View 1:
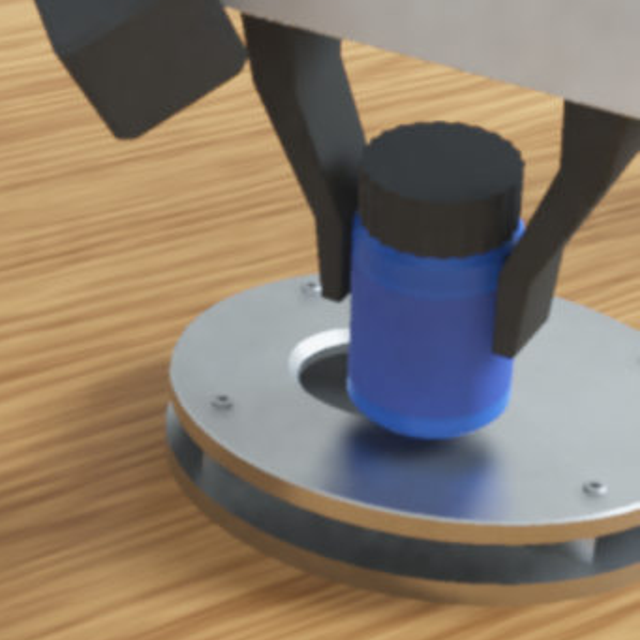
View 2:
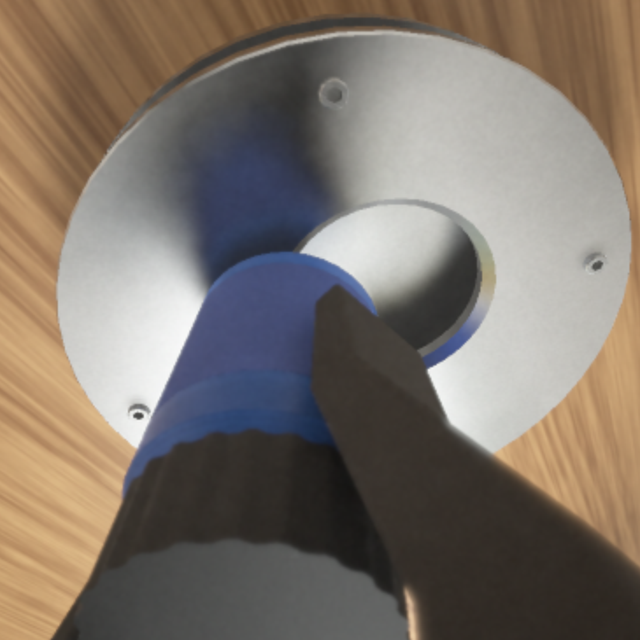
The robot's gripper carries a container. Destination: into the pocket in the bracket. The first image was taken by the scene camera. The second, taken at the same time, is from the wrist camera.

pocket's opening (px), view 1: (392, 373)
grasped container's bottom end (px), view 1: (428, 395)
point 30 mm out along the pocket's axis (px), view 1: (409, 239)
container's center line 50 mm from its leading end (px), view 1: (441, 177)
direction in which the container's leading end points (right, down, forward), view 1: [0.04, 0.84, 0.54]
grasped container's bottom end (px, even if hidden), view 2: (290, 327)
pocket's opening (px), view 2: (386, 302)
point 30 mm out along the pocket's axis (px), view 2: (429, 423)
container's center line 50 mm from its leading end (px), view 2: (250, 605)
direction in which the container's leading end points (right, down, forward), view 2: [0.00, -0.49, 0.87]
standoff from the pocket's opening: 4.5 mm
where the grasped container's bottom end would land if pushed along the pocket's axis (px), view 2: (288, 312)
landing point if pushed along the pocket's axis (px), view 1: (425, 416)
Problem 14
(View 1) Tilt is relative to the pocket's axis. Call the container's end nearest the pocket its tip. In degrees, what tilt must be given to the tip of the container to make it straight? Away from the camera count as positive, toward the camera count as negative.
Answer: -9°
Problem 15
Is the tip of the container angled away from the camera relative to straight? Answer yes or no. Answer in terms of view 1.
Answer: yes
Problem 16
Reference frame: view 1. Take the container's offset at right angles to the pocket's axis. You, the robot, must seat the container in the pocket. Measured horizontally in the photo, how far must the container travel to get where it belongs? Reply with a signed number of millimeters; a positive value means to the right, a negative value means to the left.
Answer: -7.5 mm
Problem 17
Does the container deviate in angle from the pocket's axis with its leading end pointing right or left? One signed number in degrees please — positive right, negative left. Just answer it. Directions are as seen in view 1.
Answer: 3
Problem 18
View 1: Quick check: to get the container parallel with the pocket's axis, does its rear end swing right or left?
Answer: right
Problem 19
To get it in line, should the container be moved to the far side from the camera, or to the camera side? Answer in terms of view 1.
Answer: To the far side from the camera, 17.0 mm.
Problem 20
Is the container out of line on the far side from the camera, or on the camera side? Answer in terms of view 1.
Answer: On the camera side, 17.0 mm.
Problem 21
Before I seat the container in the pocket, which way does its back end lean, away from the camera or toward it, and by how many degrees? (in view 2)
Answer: Toward the camera, by 8 degrees.
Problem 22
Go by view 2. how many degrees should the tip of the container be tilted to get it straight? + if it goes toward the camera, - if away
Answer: +8°
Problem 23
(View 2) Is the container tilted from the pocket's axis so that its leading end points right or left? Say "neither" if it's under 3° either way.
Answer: right
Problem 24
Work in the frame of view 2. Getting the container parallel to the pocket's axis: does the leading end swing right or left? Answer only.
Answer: left
